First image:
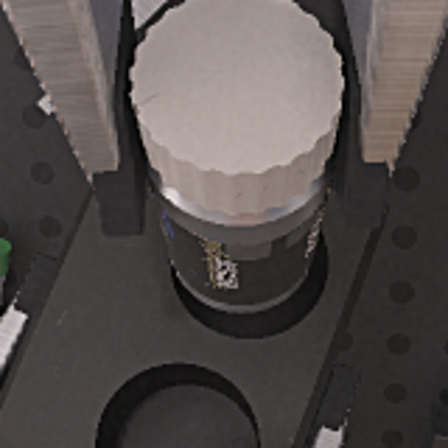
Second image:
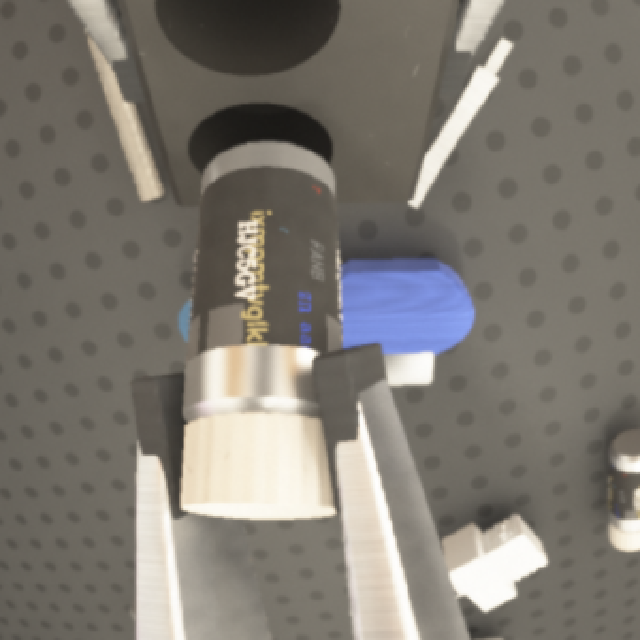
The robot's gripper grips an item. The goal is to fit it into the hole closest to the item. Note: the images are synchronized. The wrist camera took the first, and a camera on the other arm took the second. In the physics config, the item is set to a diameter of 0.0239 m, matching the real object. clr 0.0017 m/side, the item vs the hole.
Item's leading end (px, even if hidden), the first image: [241, 245]
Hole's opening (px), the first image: [249, 261]
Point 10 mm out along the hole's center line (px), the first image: [249, 242]
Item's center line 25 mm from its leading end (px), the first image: [240, 191]
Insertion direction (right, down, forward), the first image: [0.10, 0.18, 0.98]
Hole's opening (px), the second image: [260, 152]
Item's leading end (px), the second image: [269, 175]
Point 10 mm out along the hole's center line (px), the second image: [259, 196]
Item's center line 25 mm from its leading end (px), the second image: [266, 300]
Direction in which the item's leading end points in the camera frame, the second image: [0.03, -0.81, 0.58]
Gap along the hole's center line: 5.0 mm
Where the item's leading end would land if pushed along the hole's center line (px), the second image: [269, 154]
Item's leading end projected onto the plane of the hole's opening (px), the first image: [242, 255]

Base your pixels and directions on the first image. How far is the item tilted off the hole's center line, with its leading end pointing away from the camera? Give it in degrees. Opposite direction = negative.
0

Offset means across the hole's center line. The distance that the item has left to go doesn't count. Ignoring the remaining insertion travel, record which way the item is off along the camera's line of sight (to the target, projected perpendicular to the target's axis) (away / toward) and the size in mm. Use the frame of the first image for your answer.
Away, 1.2 mm

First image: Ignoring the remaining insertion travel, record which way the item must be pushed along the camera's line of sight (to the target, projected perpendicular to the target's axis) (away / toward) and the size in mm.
Toward, 1.2 mm

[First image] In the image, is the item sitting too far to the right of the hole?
No
